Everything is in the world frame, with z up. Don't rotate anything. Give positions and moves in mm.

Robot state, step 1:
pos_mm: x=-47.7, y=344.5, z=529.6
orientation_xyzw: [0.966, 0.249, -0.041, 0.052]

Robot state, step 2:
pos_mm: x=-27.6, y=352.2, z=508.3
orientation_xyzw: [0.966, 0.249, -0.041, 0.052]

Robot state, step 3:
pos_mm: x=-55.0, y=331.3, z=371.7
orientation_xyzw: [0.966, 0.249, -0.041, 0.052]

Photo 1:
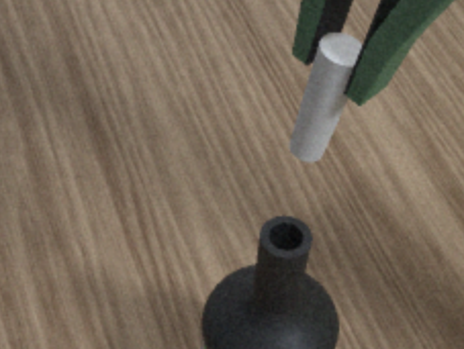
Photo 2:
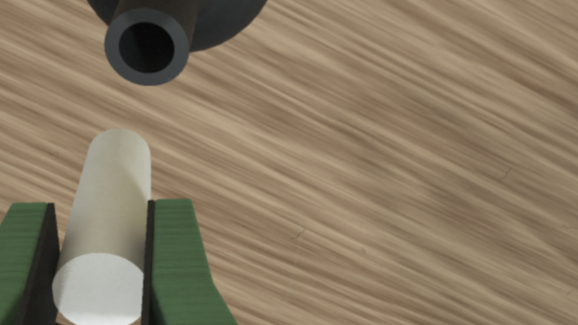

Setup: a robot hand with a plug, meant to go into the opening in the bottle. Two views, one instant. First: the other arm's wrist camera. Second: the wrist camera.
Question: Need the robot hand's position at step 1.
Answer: x=-47.7, y=344.5, z=529.6
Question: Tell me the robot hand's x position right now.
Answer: -55.0 mm
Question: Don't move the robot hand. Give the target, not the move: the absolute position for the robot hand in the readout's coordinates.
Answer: x=-55.0, y=331.3, z=371.7
